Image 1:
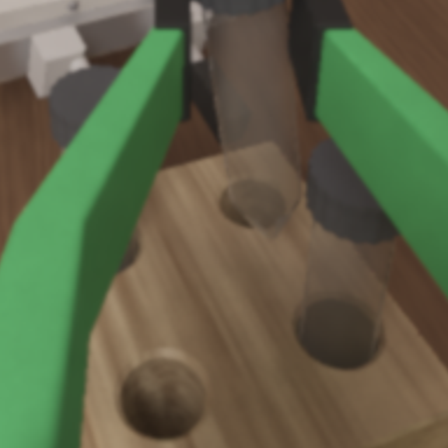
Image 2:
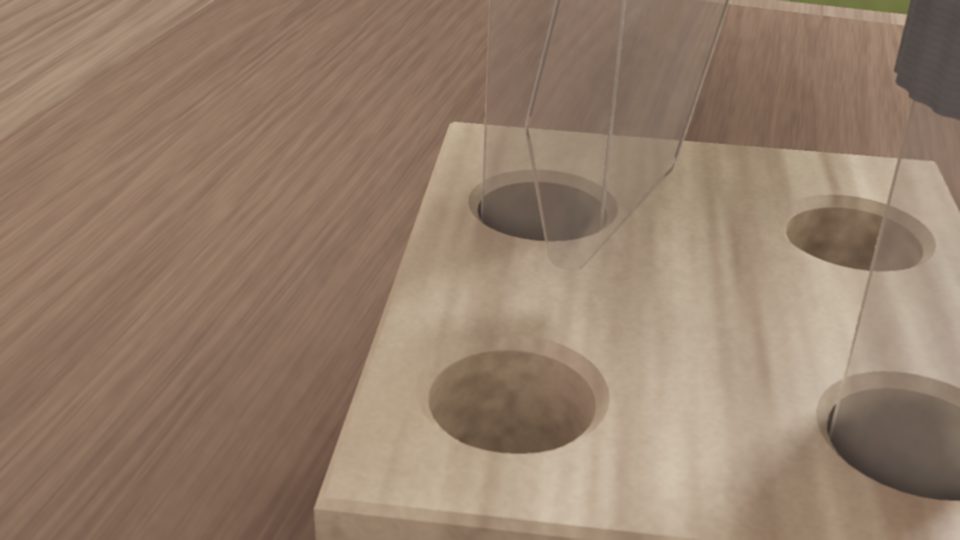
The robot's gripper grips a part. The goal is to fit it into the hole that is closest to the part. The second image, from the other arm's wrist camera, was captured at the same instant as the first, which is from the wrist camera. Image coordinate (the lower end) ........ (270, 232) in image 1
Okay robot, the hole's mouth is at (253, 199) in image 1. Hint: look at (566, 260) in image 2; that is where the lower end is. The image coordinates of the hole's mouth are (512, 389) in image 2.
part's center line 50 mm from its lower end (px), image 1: (254, 93)
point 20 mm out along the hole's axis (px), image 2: (521, 240)
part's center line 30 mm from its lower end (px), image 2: (631, 36)
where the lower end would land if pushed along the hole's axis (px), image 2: (562, 306)
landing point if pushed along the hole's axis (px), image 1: (268, 251)

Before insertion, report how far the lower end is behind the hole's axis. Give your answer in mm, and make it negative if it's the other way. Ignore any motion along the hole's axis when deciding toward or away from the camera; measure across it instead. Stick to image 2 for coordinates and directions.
18.3

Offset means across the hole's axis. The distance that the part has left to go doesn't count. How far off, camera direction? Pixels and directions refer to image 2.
18.3 mm too far from the camera.

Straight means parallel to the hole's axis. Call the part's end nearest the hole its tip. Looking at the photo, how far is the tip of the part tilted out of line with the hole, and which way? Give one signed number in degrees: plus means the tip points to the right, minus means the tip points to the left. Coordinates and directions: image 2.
-10°

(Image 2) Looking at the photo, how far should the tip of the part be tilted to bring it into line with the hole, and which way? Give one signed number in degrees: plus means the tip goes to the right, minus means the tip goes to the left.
10°

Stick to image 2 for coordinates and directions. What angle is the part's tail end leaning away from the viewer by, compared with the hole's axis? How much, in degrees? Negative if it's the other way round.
1

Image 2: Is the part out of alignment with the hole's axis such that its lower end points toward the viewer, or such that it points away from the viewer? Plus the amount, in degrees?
toward, 1°
